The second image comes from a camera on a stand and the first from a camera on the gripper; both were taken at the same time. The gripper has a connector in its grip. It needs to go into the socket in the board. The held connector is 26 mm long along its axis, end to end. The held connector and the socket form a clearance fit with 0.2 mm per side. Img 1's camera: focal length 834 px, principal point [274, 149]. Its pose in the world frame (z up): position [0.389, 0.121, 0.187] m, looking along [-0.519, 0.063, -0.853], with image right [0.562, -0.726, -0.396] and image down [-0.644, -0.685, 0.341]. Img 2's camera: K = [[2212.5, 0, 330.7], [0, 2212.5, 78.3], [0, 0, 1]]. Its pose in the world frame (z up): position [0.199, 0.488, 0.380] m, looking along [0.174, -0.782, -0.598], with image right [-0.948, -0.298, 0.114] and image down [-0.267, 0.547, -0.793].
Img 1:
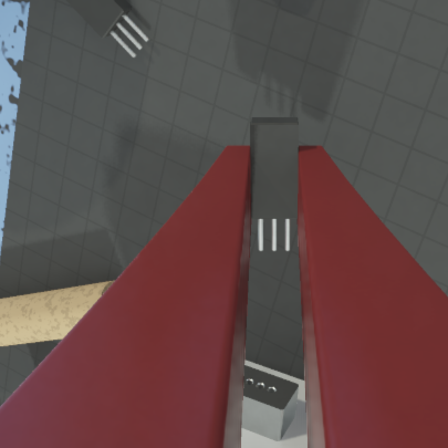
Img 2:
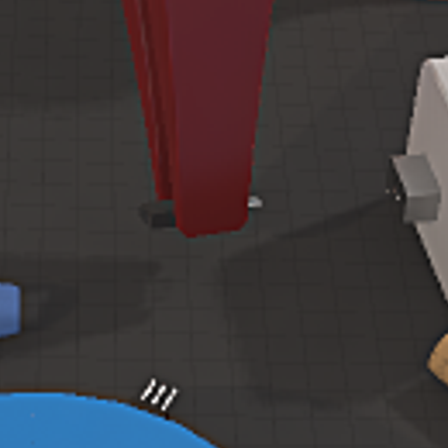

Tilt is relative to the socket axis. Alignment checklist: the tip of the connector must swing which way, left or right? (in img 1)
left
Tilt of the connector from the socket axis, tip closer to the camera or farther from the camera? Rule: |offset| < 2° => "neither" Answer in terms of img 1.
neither
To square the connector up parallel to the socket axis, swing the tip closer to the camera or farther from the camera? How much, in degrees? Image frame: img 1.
Farther, 1°
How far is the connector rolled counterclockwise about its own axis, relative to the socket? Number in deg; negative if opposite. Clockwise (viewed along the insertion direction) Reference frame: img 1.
23
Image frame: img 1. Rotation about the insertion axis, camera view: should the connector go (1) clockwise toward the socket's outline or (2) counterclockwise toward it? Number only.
1
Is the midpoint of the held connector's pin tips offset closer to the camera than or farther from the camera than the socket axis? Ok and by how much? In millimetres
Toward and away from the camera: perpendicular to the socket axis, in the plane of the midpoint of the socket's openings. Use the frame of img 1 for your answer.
0 mm
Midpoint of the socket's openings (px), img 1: [260, 385]
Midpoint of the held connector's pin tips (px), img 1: [274, 249]
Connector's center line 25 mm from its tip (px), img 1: [274, 126]
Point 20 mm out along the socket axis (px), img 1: [268, 305]
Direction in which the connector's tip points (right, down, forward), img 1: [0.00, 0.93, 0.38]
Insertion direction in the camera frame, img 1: [-0.09, 0.91, 0.41]
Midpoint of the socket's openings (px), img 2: [396, 189]
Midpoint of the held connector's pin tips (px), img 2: [257, 200]
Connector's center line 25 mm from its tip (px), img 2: [150, 216]
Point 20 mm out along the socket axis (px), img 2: [312, 196]
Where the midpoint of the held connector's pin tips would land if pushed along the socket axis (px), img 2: [396, 189]
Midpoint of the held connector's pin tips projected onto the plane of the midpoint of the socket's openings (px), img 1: [260, 386]
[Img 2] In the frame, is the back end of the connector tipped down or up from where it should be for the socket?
down
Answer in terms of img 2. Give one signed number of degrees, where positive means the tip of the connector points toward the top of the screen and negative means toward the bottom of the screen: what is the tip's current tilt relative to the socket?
3
